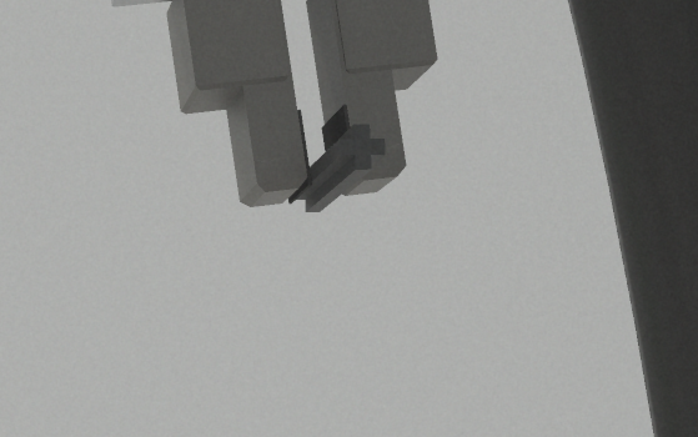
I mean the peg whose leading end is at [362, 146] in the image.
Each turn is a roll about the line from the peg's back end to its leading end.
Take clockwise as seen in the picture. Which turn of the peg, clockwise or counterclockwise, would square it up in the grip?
Counterclockwise
